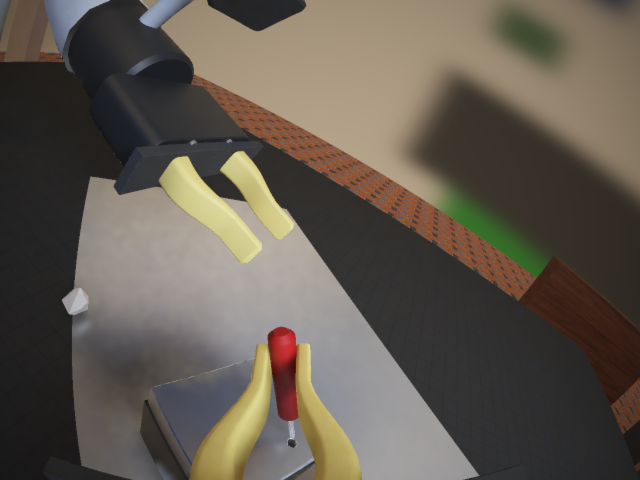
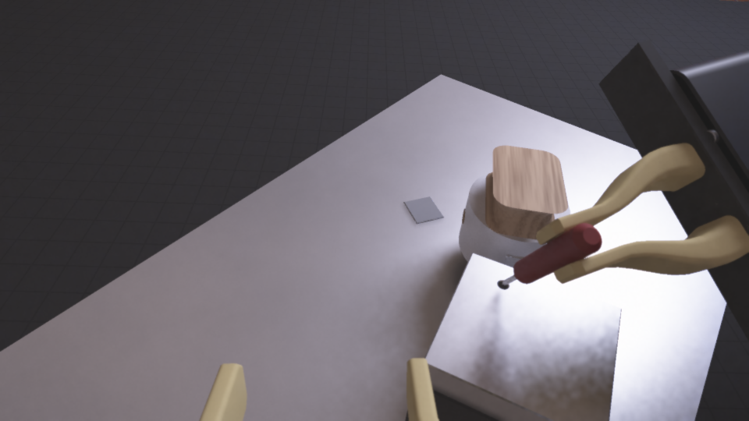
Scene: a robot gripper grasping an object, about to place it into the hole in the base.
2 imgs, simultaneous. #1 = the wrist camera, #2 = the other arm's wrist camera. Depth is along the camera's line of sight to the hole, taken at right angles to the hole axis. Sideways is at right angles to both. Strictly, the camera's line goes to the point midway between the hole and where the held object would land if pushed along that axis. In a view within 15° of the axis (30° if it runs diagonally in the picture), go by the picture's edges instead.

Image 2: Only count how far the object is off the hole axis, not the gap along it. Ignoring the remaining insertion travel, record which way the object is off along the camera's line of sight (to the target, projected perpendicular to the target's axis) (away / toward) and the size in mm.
Toward, 1.0 mm
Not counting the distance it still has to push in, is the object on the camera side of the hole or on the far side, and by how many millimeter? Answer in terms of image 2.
On the camera side, 1.0 mm.
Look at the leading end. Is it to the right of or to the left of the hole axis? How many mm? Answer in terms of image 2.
0.4 mm left
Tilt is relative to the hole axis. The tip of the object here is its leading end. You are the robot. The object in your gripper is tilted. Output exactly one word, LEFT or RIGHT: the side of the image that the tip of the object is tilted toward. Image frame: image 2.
LEFT
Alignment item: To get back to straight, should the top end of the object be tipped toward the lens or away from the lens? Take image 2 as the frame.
The top end should be tipped 21° away from the lens.
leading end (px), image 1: (292, 439)
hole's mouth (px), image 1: (292, 442)
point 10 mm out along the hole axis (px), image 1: (301, 433)
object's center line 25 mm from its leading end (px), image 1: (288, 404)
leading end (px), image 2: (502, 284)
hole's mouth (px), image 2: (503, 284)
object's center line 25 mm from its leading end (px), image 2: (531, 268)
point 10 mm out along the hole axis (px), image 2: (509, 268)
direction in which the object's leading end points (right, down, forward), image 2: [-0.15, 0.35, 0.92]
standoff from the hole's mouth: 1.4 mm
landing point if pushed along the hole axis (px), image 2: (501, 286)
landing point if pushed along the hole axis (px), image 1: (291, 440)
